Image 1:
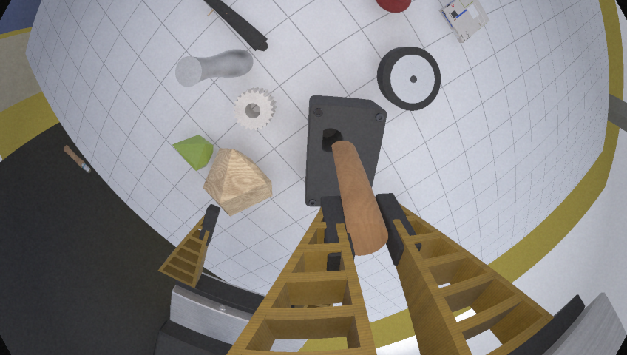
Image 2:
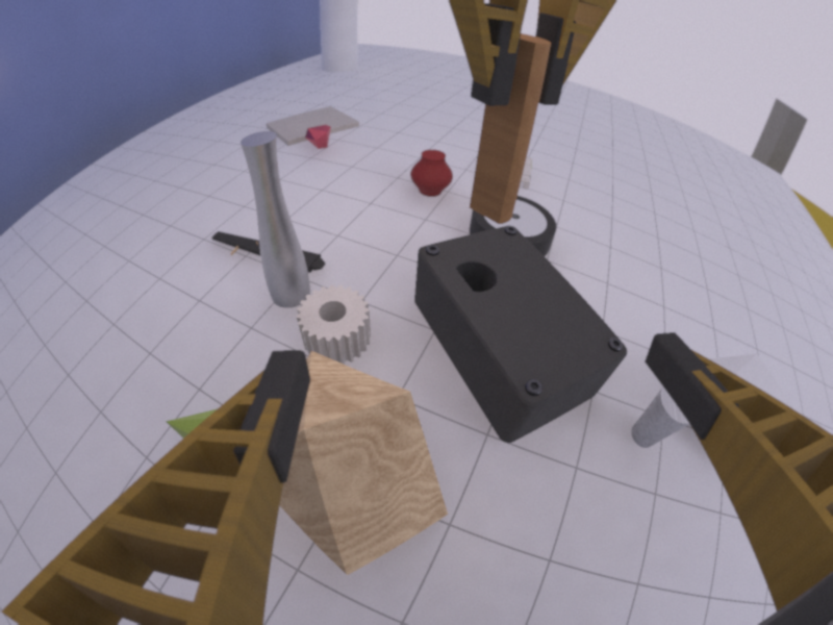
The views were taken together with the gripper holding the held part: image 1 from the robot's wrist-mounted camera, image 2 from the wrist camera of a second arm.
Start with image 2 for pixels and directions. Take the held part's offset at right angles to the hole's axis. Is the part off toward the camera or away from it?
away
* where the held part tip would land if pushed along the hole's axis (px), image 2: (478,267)
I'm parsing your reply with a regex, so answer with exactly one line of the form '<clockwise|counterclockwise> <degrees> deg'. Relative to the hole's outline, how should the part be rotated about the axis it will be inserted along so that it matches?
clockwise 21 deg
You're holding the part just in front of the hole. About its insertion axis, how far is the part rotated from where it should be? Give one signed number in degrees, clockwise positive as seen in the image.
-21°
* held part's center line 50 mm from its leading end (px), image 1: (358,216)
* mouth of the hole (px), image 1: (330,140)
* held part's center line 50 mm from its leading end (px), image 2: (516,74)
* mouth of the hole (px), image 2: (475,275)
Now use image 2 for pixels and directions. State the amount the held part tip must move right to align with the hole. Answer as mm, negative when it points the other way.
-0.5
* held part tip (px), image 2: (490,210)
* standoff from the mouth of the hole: 27.2 mm
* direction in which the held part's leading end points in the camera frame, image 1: [-0.01, -0.54, 0.84]
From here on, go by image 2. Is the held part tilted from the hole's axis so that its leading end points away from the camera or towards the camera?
away
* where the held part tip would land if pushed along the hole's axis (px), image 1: (336,135)
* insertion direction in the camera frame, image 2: [-0.06, 0.66, 0.75]
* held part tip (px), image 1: (342,153)
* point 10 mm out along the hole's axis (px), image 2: (479,256)
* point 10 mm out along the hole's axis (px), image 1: (331,146)
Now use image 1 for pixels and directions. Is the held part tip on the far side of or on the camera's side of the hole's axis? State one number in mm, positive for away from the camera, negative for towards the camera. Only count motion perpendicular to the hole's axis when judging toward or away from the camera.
-2.1
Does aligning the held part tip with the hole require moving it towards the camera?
no
